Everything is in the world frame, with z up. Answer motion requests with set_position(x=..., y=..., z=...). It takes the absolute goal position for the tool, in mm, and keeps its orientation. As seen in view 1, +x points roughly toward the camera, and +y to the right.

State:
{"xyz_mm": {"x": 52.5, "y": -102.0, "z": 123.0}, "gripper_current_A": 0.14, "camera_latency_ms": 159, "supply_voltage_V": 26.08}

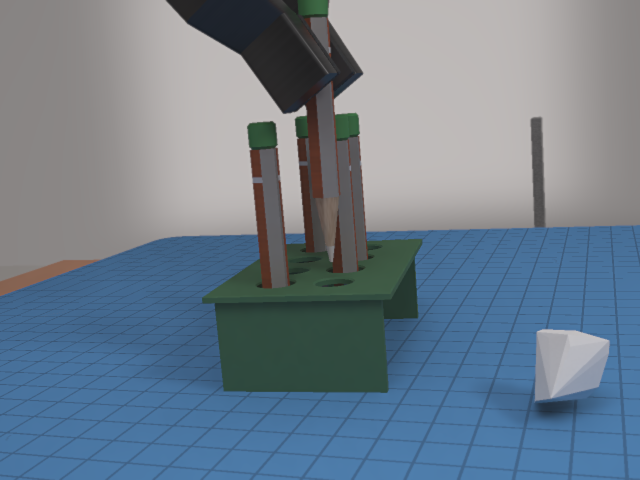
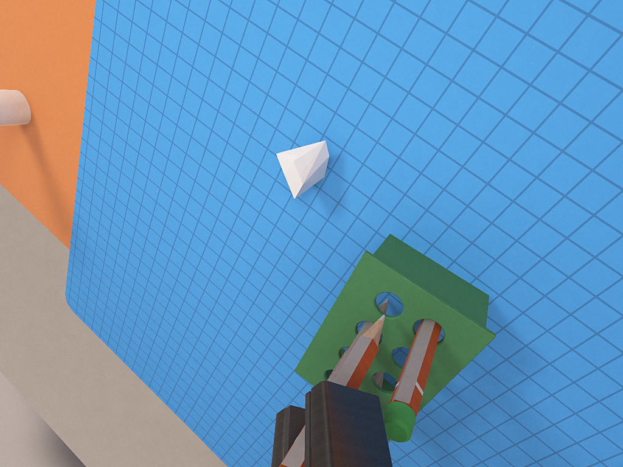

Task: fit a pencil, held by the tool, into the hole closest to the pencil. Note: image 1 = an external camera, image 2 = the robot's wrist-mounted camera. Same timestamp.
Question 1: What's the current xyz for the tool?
{"x": 52.5, "y": -102.0, "z": 123.0}
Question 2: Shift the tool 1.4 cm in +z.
set_position(x=52.5, y=-102.0, z=137.0)
